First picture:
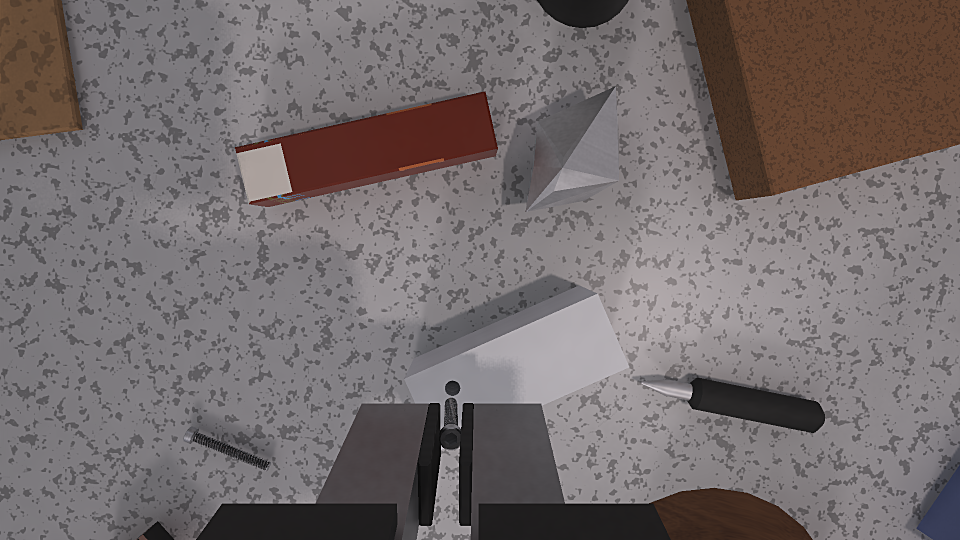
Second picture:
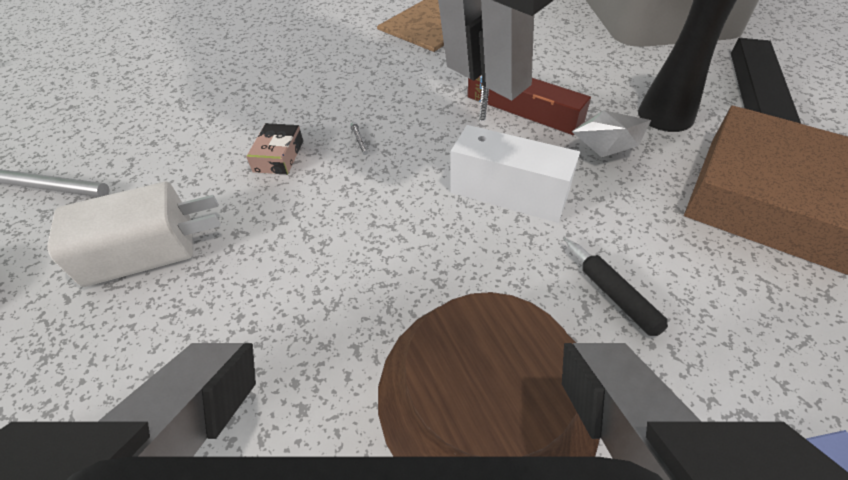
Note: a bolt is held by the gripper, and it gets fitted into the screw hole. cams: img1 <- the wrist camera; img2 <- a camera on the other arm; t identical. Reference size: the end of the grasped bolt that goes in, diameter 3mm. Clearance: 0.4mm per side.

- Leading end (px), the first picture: x=451, y=403
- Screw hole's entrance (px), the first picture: x=452, y=388
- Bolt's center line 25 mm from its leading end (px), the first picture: x=451, y=438
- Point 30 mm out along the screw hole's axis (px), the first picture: x=447, y=425
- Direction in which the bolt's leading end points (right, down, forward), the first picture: [-0.05, -0.05, 1.00]
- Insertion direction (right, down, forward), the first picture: [-0.01, -0.06, 1.00]
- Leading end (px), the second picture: x=482, y=119
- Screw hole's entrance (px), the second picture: x=482, y=138
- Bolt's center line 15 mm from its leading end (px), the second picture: x=485, y=89
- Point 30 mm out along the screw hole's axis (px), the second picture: x=486, y=79
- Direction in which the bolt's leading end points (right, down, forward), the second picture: [0.00, 0.62, 0.78]
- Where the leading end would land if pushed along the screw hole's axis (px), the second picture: x=480, y=139
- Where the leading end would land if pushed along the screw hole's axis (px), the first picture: x=452, y=391

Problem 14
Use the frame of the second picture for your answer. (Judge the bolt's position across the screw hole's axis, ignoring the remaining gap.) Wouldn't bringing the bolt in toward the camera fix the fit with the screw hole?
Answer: No

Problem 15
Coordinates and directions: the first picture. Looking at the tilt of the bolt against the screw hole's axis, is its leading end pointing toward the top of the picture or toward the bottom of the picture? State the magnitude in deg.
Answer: 0°

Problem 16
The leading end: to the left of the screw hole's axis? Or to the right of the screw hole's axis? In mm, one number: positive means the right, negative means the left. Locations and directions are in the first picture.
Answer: 0.0

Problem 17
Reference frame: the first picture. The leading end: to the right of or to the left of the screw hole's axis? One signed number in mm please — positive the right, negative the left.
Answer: 0.0

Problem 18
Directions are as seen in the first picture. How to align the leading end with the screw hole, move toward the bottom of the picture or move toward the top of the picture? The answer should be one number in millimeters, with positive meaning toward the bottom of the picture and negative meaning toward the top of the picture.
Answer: -0.8
